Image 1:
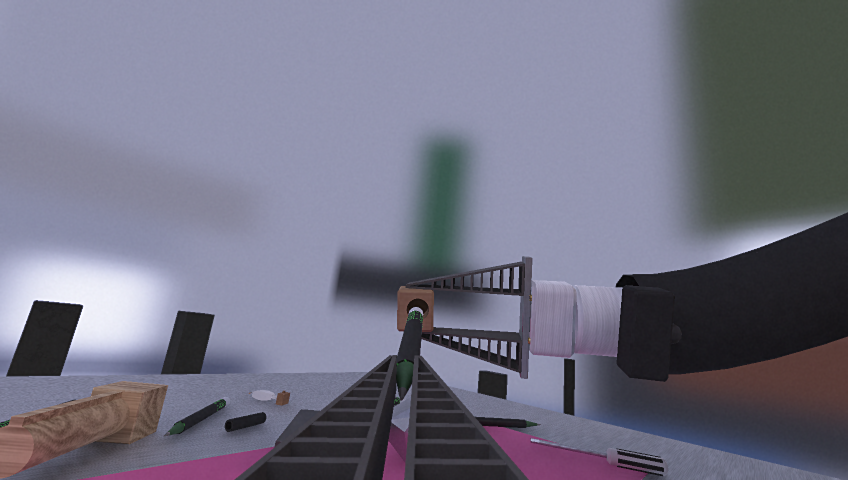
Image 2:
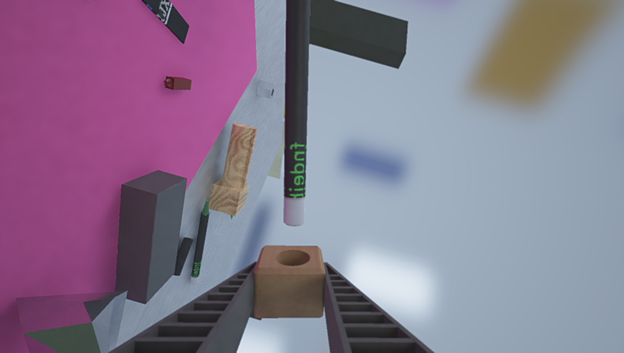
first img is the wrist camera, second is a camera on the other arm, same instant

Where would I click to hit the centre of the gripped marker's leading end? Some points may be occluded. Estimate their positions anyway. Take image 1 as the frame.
(416, 314)

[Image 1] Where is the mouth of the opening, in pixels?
(417, 309)

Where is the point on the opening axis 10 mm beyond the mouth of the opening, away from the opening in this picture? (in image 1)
(417, 312)

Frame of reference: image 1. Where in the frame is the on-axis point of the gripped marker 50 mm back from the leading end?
(413, 330)

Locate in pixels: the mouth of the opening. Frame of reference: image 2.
(292, 257)

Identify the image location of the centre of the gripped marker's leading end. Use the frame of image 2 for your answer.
(294, 223)

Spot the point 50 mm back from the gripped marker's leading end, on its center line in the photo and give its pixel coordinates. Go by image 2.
(295, 127)

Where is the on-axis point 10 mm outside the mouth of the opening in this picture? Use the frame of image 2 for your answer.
(293, 239)

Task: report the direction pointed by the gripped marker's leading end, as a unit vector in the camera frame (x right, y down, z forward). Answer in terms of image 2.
[-0.03, 0.99, 0.15]

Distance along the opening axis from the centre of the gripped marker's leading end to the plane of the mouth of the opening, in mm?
18.7 mm

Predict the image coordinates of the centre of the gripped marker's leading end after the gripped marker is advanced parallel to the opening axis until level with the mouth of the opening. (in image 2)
(293, 256)

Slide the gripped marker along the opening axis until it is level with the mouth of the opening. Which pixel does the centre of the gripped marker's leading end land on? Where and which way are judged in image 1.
(416, 309)

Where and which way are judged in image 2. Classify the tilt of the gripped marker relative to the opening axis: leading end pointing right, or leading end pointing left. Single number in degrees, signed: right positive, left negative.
0

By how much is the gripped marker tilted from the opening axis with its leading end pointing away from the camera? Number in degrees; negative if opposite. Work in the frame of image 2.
-1
